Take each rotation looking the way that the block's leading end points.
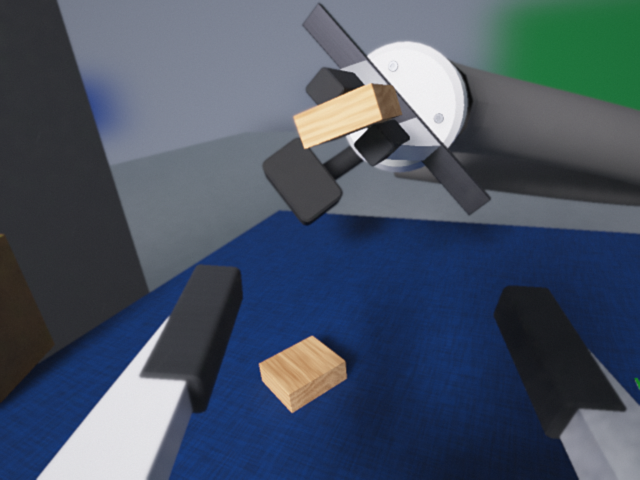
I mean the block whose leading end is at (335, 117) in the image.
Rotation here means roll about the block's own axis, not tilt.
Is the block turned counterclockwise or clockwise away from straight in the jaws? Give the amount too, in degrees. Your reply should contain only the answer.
24° counterclockwise
